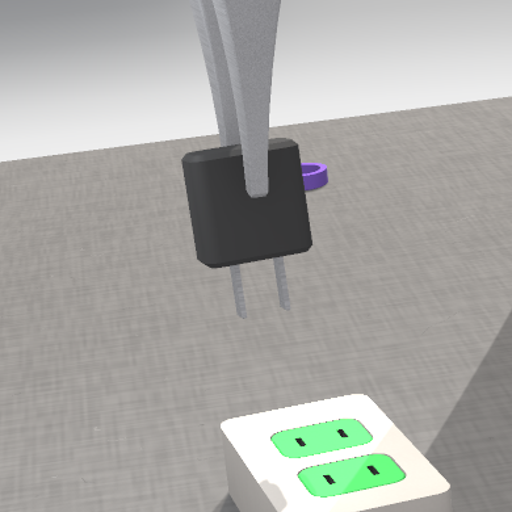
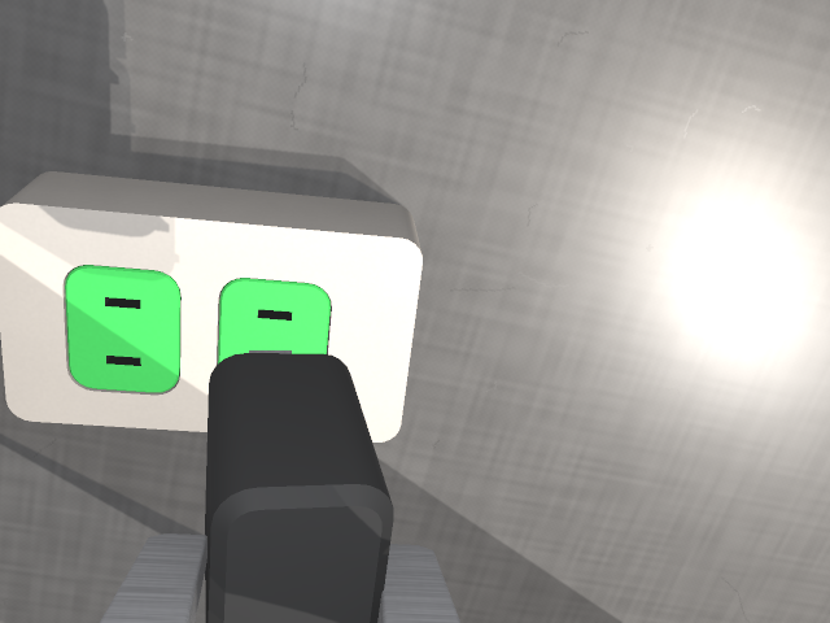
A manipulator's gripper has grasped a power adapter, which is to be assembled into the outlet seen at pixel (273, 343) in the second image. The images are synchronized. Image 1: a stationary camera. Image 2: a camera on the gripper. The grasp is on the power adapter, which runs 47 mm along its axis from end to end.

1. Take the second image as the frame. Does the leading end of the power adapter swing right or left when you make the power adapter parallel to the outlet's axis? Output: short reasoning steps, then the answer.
Leading end at (267, 390)
30 mm back along its center line: (284, 513)
If it were straight, that would be at (247, 514)
The difference has a component of 36.7 px right
At about 8.32 px/mm, that's 36.7 / 8.32 = 4.4 mm
Its tail end leans asin(4.4 / 30) = 8° that way, so its leading end points left
Final answer: Right
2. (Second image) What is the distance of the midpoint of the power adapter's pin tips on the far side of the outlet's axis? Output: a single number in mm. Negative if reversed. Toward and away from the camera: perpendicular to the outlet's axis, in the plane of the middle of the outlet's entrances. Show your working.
The second image: leading end at (267, 390), outlet at (273, 343)
The first image: leading end at (264, 313), outlet at (321, 437)
Let g be the gap along the axis, d the offset away from the second image's camera, and s the offset to the right in the second image
s ≈ 0.4 mm
In the second image it looks 7.2 mm out along the axis: 0.45 g + 0.89 d = 7.2
In the first image it looks 36.7 mm out along the axis: 0.92 g + 0.06 d + 0.38 s = 36.7
Solving: g = 40.5 mm, d = -12.4 mm
Final answer: -12.4
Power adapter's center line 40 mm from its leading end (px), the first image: (242, 172)
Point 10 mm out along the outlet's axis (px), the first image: (318, 406)
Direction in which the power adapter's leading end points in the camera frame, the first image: [0.14, 0.97, 0.22]
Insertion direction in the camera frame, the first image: [0.09, 0.93, 0.36]
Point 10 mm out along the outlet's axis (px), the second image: (269, 367)
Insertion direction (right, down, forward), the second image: [-0.08, -0.41, 0.91]
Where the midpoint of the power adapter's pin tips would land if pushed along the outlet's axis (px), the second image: (284, 287)
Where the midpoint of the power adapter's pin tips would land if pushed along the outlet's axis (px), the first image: (279, 444)
